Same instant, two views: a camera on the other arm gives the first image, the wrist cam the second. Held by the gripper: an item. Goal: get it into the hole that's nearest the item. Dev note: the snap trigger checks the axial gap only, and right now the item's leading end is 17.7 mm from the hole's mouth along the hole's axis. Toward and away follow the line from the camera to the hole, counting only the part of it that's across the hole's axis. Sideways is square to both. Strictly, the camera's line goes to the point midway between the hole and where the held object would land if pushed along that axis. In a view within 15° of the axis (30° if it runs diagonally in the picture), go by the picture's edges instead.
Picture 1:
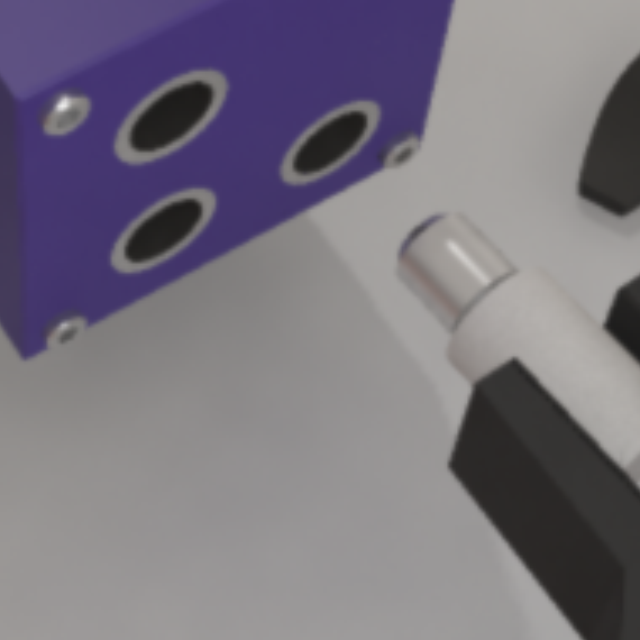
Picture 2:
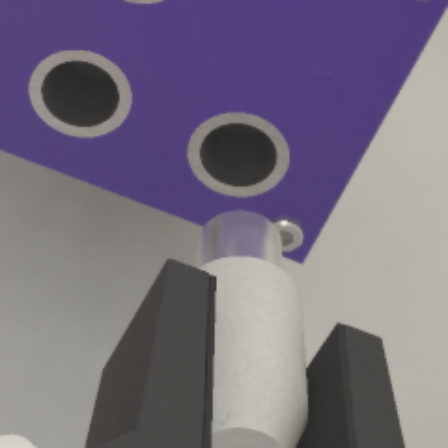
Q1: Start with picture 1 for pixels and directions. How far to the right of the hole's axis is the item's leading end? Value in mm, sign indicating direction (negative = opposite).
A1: 1.6
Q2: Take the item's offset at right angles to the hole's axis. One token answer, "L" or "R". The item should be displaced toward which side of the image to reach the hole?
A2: L
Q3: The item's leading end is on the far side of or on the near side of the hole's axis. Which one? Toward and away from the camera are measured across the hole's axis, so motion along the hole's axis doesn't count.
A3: Far side
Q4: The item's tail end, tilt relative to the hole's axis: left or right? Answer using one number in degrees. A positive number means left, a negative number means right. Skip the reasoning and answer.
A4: -4
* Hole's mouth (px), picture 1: [330, 142]
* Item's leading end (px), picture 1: [422, 237]
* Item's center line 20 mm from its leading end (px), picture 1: [530, 349]
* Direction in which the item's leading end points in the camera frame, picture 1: [-0.57, -0.62, 0.54]
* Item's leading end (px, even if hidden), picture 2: [239, 235]
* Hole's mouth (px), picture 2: [238, 155]
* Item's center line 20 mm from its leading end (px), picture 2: [239, 339]
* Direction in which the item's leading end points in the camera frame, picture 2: [-0.01, -0.41, 0.91]
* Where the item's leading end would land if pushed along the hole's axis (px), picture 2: [249, 159]
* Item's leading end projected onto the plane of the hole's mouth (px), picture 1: [341, 137]
